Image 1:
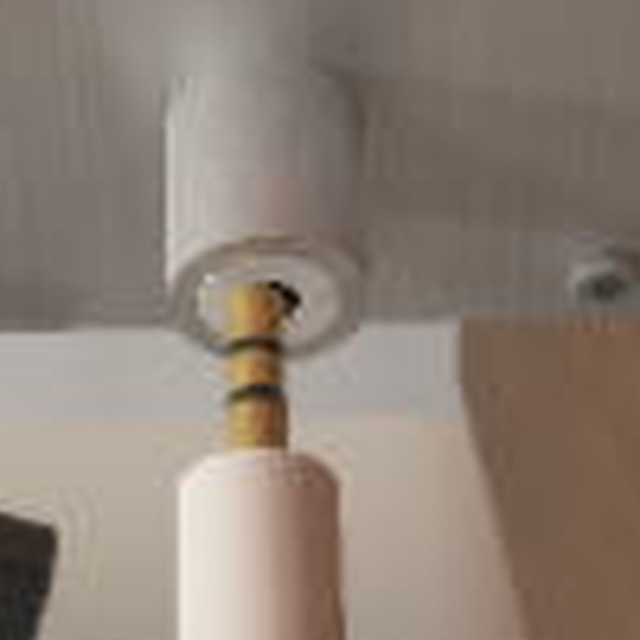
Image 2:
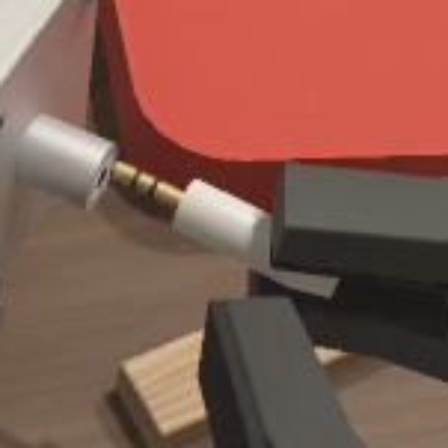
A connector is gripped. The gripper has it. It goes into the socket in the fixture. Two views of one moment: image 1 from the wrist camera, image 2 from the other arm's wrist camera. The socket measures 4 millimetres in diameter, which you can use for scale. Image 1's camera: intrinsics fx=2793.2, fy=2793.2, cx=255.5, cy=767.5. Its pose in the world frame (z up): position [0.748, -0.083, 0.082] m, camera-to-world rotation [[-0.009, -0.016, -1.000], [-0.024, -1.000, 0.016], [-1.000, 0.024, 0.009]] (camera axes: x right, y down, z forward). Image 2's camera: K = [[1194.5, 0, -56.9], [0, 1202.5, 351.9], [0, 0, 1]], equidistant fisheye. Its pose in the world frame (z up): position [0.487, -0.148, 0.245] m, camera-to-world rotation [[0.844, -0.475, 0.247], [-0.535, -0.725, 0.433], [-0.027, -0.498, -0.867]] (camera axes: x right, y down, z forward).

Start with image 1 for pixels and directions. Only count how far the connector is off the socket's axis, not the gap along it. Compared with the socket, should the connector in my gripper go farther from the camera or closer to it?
It should go farther from the camera.

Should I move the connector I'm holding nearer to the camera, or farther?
I should move it farther.

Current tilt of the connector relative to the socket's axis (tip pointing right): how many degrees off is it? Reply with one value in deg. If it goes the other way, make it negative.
0

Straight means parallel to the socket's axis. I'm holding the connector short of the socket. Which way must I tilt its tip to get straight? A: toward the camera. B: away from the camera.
B
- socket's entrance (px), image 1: (268, 301)
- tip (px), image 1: (254, 294)
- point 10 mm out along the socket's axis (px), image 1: (272, 433)
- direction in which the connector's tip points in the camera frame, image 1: [-0.02, -0.90, 0.44]
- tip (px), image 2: (113, 168)
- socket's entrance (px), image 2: (101, 177)
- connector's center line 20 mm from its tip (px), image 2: (215, 218)
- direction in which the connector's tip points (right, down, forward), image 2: [-0.84, -0.46, 0.29]
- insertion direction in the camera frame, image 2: [-0.87, -0.42, 0.27]
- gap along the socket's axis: 0.0011 m
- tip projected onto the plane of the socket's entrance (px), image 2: (107, 166)
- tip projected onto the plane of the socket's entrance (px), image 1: (254, 280)

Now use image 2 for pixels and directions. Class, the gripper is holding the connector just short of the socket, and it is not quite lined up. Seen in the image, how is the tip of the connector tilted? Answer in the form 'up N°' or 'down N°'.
up 2°

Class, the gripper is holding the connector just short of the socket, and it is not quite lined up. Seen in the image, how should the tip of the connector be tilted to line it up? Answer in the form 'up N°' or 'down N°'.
down 2°
